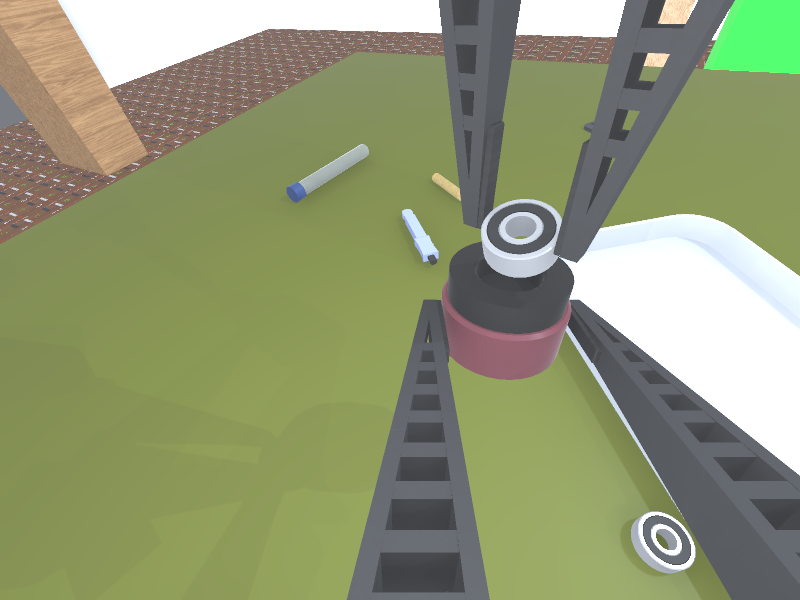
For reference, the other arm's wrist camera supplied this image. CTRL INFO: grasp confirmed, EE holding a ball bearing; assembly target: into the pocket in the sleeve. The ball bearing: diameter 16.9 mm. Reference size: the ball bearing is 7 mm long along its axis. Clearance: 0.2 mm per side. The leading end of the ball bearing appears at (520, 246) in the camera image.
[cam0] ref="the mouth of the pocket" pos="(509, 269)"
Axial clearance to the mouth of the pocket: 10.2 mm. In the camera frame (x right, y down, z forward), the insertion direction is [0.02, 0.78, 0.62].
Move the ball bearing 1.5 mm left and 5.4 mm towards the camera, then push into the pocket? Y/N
No. That move goes the wrong way. Swing the ball bearing's back end 7.4° right and 23.6° away from the camera, pivoting on its leading end. Move the ball bearing 1.5 mm left and 5.4 mm away from the camera. Then guide it straight in.
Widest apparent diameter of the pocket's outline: 69 px
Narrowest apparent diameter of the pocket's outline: 37 px
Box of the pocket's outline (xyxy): [476, 252, 544, 290]
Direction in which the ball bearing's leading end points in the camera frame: [0.27, 0.50, 0.82]
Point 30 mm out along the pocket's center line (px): (533, 150)
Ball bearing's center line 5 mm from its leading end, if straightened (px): (524, 227)
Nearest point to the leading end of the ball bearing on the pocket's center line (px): (516, 235)
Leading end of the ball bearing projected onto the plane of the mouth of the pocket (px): (513, 282)
